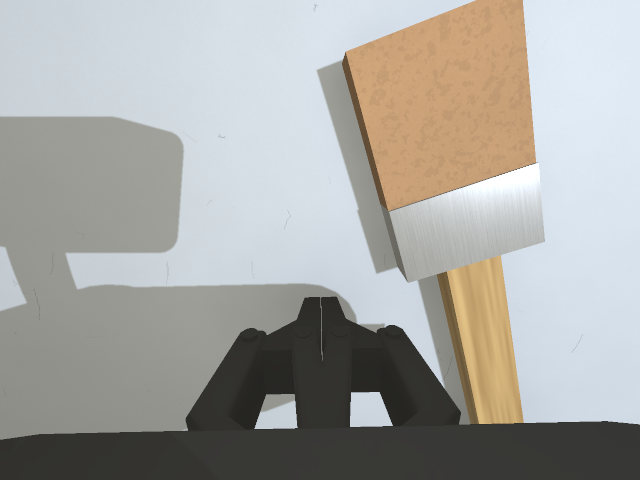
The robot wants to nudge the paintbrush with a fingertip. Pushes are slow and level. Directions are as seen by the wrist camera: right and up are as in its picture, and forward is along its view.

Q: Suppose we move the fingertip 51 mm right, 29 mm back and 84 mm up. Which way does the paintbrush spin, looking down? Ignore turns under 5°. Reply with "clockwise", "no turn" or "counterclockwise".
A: clockwise
